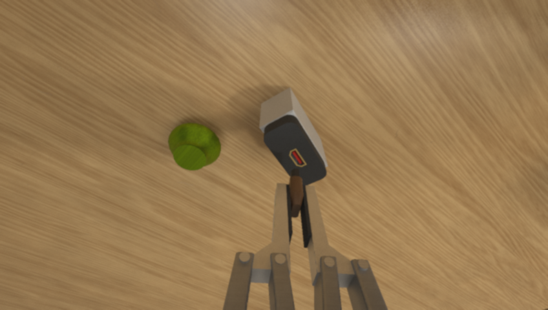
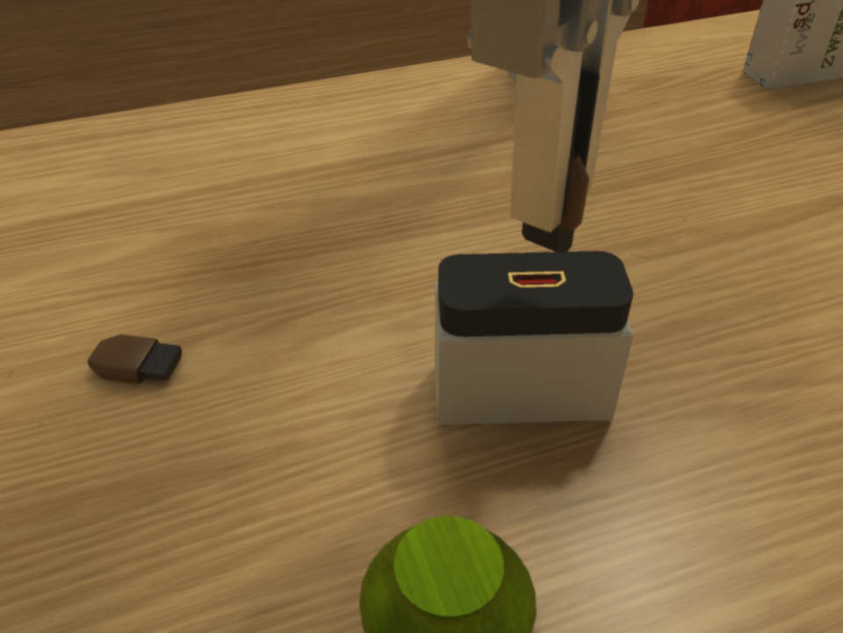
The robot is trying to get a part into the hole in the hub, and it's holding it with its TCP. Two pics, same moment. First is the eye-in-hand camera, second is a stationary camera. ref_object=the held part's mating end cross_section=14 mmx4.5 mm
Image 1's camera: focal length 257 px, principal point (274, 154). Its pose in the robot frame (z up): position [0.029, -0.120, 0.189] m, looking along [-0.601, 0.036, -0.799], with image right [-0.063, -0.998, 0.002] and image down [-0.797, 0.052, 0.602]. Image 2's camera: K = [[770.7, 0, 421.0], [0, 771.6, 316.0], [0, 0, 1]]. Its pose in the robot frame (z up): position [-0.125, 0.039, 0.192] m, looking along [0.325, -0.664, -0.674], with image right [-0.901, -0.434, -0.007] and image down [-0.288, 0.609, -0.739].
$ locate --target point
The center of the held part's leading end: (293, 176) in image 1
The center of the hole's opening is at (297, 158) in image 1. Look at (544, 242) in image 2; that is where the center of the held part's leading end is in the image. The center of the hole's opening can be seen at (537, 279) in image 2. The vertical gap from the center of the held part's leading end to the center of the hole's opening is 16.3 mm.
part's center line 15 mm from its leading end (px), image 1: (294, 193)
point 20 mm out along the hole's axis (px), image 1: (299, 178)
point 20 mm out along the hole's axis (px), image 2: (544, 222)
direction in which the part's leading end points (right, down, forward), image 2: [0.01, 0.72, 0.69]
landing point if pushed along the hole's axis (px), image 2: (538, 288)
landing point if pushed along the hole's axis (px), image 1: (292, 160)

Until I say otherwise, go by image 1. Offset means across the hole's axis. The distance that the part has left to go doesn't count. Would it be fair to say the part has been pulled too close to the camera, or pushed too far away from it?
pushed

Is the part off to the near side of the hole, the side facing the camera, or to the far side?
far

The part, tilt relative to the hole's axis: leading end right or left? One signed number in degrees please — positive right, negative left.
1

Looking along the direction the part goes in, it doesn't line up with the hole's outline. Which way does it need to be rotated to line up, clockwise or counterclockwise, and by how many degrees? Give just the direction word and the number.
counterclockwise 37

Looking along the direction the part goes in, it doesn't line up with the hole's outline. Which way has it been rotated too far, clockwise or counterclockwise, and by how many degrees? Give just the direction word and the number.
clockwise 37
